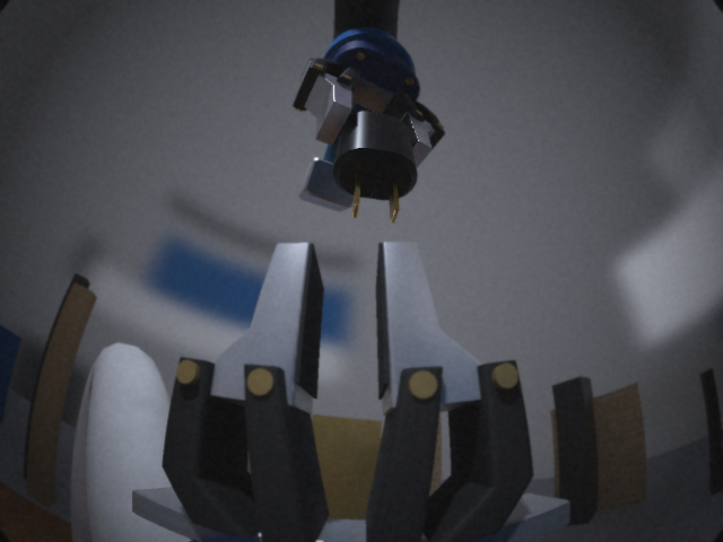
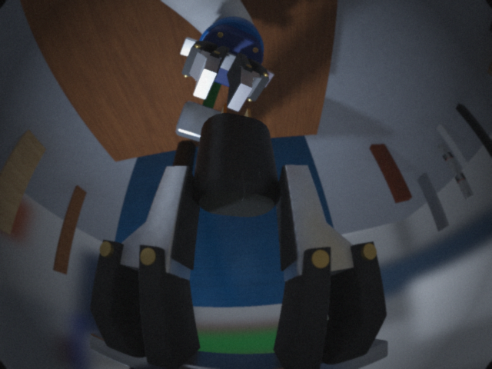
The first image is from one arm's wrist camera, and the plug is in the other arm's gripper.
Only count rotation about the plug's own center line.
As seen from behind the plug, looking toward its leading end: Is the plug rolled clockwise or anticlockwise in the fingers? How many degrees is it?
19° clockwise
